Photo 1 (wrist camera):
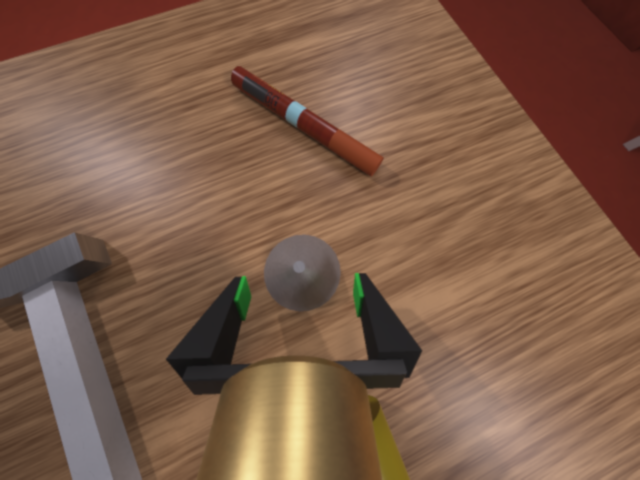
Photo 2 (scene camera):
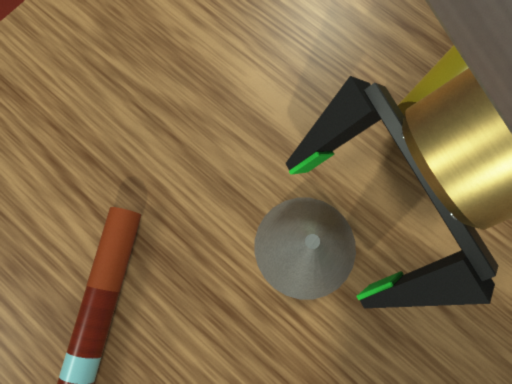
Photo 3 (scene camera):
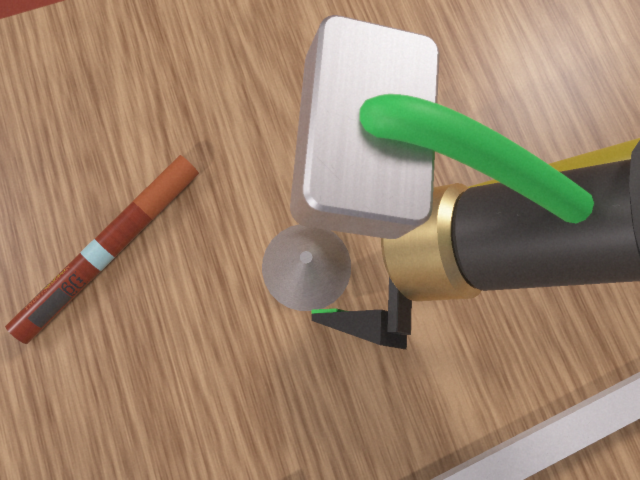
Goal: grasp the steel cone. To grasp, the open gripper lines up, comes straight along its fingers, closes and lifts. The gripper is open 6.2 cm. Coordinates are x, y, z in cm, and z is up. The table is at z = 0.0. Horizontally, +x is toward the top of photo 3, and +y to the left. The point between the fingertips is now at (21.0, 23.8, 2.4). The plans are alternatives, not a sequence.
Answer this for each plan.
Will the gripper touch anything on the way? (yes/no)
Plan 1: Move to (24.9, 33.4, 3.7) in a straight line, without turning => no
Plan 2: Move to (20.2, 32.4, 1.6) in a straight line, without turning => no
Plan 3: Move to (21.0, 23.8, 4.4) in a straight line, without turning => no
